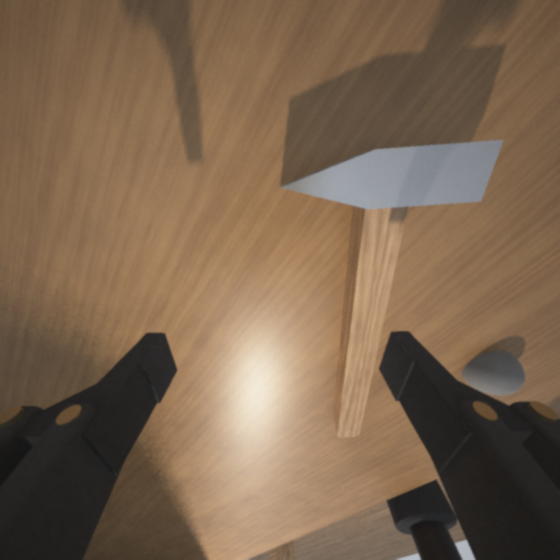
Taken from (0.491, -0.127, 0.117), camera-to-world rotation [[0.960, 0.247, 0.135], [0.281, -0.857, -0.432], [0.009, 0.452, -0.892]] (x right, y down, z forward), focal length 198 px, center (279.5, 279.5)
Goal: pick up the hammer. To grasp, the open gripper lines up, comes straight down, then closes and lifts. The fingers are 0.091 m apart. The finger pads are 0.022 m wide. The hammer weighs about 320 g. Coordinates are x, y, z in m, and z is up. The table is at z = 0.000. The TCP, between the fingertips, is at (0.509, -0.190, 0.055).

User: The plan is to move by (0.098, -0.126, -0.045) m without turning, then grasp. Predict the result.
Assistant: It swings in the fingers, since they grip too far from its center of mass.
